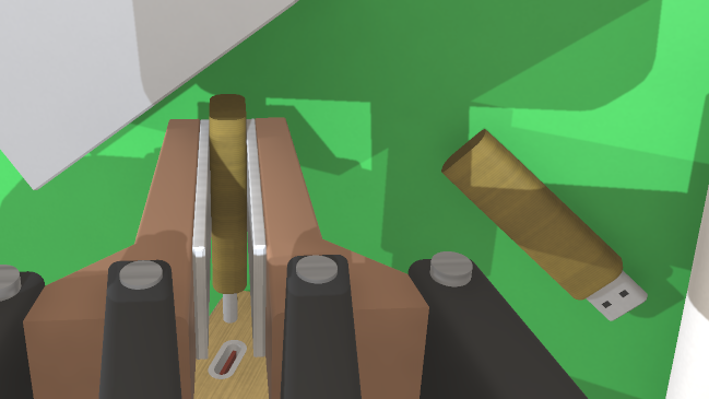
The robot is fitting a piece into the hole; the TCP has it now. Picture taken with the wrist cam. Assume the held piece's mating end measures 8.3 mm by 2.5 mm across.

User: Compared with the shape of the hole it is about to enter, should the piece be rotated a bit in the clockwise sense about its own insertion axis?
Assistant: Yes
